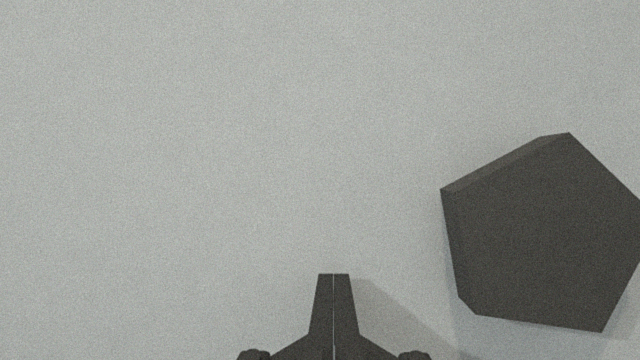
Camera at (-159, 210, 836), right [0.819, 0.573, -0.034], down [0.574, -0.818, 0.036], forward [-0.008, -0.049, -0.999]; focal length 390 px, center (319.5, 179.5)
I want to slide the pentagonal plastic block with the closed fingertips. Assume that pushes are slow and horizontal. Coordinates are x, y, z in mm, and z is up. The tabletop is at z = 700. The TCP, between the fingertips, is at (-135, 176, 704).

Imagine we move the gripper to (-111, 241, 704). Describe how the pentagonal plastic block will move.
It slides, and turns clockwise by about 30° (seen from above).

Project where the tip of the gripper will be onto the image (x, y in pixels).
(504, 173)

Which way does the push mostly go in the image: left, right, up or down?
right

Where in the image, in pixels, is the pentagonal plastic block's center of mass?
(537, 234)

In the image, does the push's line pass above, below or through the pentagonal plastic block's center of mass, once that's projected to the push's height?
Above it

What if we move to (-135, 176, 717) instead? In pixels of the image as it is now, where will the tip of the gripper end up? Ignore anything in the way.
(333, 301)

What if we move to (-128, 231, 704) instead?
(445, 167)

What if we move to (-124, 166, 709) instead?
(341, 337)

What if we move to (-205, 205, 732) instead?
(181, 84)
